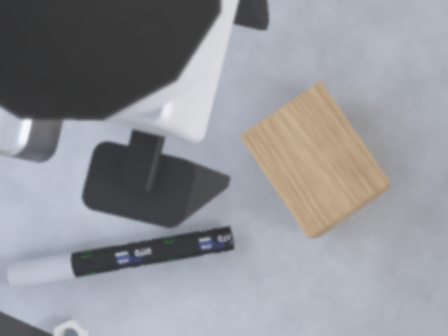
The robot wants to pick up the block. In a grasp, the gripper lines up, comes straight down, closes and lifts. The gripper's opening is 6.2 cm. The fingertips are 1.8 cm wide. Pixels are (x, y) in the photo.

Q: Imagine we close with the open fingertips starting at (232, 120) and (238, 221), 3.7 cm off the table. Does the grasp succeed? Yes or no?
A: No
